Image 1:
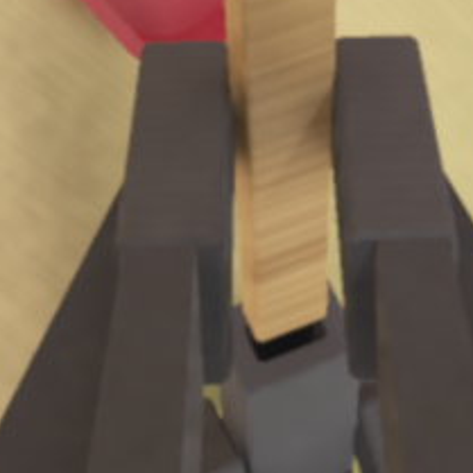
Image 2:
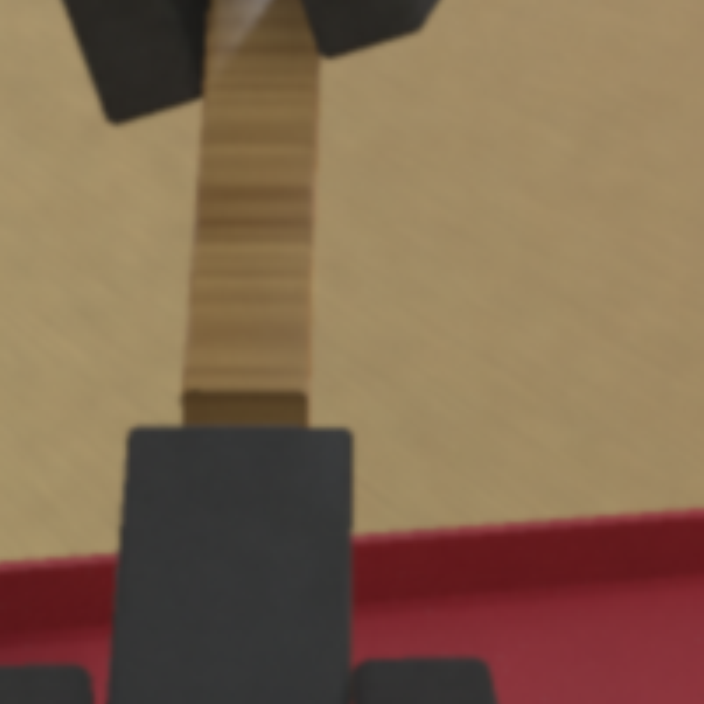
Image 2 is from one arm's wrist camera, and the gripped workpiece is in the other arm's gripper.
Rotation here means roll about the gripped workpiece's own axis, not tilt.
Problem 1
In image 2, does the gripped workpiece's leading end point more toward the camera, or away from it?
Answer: Toward
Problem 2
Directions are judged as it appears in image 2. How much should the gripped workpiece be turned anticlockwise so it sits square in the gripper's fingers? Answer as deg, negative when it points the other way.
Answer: 21
